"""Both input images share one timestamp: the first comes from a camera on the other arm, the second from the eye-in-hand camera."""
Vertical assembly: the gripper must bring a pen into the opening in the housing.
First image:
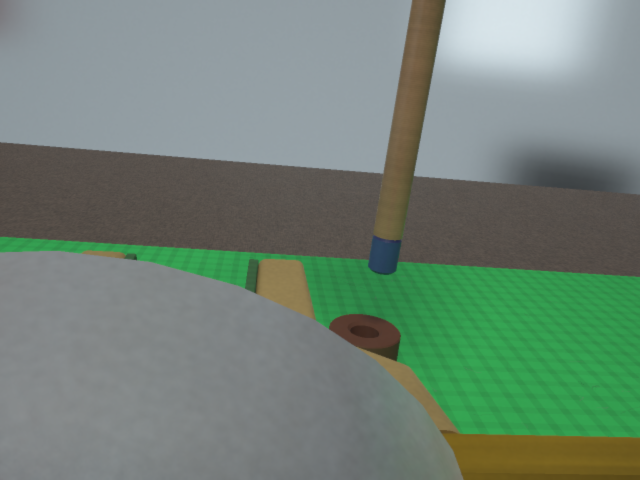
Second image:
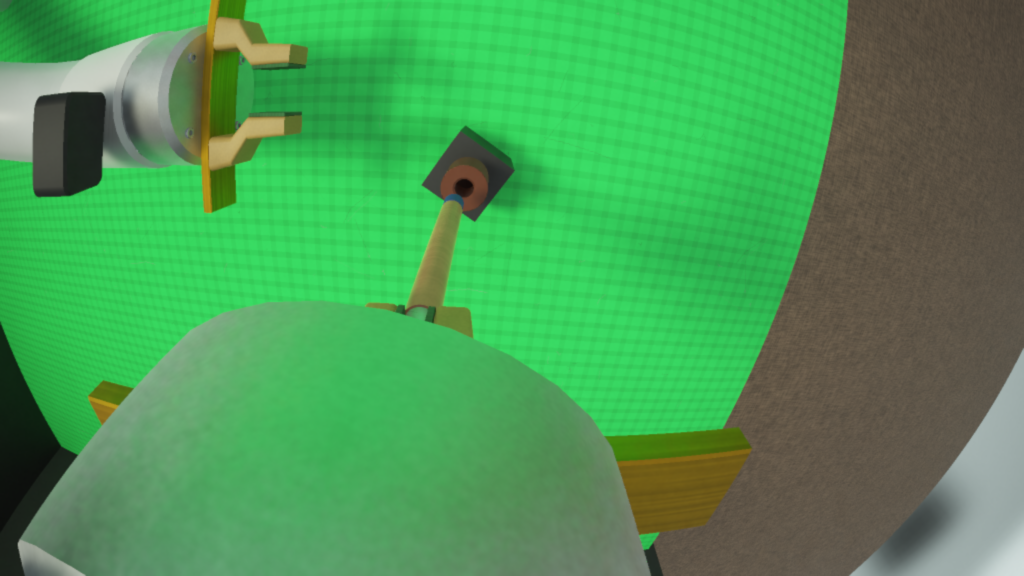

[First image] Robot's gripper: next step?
Shift the pen 2.8 mm left and 2.6 mm to the far side. Then push it straight in.
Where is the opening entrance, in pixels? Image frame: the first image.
(365, 329)
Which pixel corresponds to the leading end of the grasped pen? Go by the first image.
(381, 270)
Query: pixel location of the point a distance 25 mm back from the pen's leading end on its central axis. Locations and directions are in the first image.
(394, 197)
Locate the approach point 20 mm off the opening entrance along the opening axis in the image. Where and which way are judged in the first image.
(372, 276)
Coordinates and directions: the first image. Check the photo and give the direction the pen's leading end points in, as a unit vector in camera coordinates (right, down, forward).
[-0.13, 0.95, 0.30]
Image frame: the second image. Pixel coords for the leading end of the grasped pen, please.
(454, 202)
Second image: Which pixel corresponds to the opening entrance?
(464, 188)
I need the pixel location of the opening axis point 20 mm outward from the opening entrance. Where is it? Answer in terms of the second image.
(461, 197)
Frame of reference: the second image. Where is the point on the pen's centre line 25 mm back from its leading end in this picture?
(449, 219)
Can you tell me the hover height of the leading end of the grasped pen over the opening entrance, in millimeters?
23.5
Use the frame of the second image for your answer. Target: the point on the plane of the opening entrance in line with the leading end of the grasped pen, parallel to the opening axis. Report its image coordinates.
(457, 192)
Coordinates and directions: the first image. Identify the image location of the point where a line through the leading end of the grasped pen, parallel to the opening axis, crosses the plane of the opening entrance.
(372, 334)
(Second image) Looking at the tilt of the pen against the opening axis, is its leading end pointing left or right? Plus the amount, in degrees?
0°
